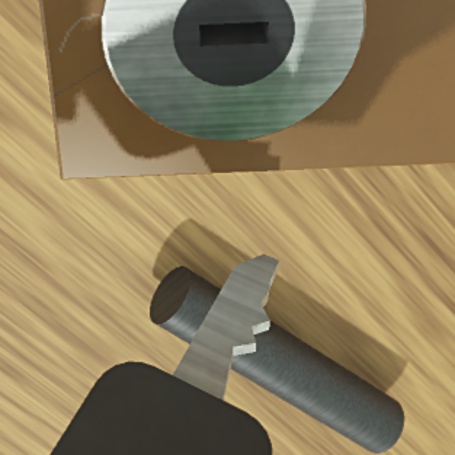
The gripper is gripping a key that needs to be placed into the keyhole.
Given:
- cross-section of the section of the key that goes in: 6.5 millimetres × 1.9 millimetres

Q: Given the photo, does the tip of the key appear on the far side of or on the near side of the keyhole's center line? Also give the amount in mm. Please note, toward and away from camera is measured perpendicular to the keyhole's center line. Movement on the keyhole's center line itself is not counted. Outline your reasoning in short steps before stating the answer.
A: Tip at (271, 261), keyhole at (233, 33)
Gap along the axis ≈ 1.9 mm
Pushed straight in, it lands at (268, 251)
Its miss has a component of 218.8 px to the far side
Scale that way ≈ 7.39 px/mm
Offset = 218.8 / 7.39 = 29.6 mm
Final answer: Far side, 29.6 mm
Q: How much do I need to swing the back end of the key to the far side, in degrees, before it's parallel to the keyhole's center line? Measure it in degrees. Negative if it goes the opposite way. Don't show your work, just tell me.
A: -8
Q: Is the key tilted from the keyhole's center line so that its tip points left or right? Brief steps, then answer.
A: Tip at (271, 261)
20 mm back along its center line: (193, 404)
If it were straight, that would be at (298, 399)
The difference has a component of 106.2 px left
At about 9.9 px/mm, that's 106.2 / 9.9 = 10.7 mm
Its back end leans asin(10.7 / 20) = 32° that way, so its tip points right
Final answer: Right
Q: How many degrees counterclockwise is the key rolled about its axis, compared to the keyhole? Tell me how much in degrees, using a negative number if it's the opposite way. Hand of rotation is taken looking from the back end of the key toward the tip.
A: -3
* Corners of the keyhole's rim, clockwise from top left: (199, 24), (268, 21), (267, 42), (199, 46)
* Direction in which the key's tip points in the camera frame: [0.50, -0.63, 0.59]
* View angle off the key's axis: 57°
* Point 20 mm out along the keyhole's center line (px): (257, 143)
